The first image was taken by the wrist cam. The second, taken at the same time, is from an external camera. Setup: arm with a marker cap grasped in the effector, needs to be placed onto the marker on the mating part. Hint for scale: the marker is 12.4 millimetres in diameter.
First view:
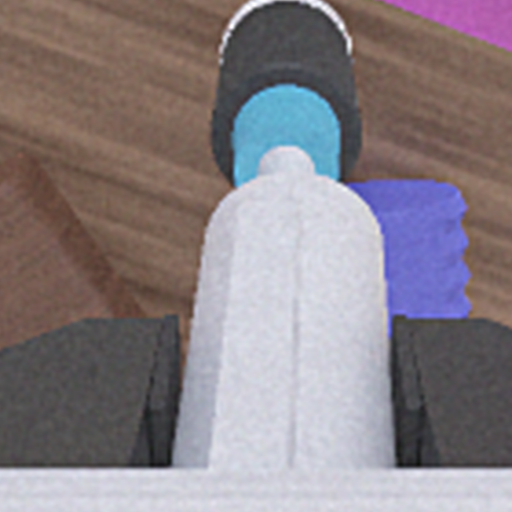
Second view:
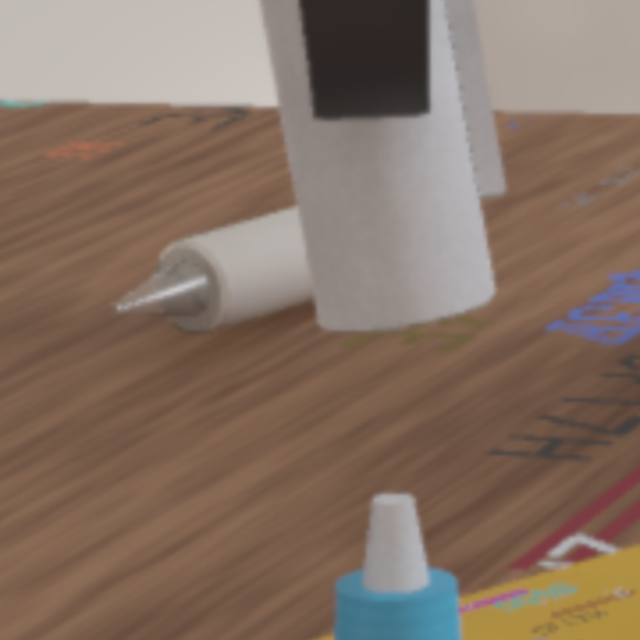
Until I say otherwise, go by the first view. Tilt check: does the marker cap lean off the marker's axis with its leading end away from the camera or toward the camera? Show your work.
If it were straight, the marker cap would be seen about 23° from end-on
It's seen about 31° from end-on
Its tail end leans 31 - 23 = 8° away from the camera, so its leading end points toward the camera
Final answer: Toward
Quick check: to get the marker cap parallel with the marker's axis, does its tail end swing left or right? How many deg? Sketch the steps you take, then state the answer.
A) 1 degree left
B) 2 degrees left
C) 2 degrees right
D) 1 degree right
Leading end at [293, 249]
20 mm back along its center line: [287, 380]
If it were straight, that would be at [294, 348]
The difference has a component of 7.4 px left
At about 12.9 px/mm, that's 7.4 / 12.9 = 0.6 mm
Its tail end leans asin(0.6 / 20) = 2° that way, so its leading end points right
Final answer: C
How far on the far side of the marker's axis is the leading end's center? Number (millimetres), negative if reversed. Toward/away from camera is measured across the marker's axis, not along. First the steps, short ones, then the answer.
The first view: leading end at [293, 249], marker at [286, 199]
The second view: leading end at [407, 311], marker at [392, 498]
Let g be the gap along the axis, d the offset away from the first view's camera, and s the offset to the right in the first view
s ≈ 0.6 mm
In the first view it looks 4.4 mm out along the axis: 0.35 g + 0.94 d - 0.01 s = 4.4
In the second view it looks 16.9 mm out along the axis: 0.96 g + 0.01 d - 0.27 s = 16.9
Solving: g = 17.8 mm, d = -1.9 mm
Final answer: -1.9
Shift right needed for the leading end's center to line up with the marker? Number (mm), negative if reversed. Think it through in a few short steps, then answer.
Leading end at [293, 249], marker at [286, 199]
Gap along the axis ≈ 17.8 mm
Pushed straight on, it lands at [292, 181]
Its miss has a component of 6.2 px right
Scale that way ≈ 9.81 px/mm
Offset = 6.2 / 9.81 = 0.6 mm
Final answer: -0.6
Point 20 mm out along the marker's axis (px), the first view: [286, 278]
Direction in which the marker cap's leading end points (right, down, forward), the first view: [0.03, -0.52, 0.85]
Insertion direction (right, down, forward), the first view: [0.00, -0.39, 0.92]
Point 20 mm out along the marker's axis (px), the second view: [385, 286]
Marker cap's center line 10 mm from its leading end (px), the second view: [388, 203]
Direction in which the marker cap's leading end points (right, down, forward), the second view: [0.20, 0.95, 0.23]
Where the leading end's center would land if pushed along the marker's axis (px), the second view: [413, 500]
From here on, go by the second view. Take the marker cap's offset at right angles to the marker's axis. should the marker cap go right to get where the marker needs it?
no
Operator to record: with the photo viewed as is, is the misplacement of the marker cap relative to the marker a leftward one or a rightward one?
Rightward
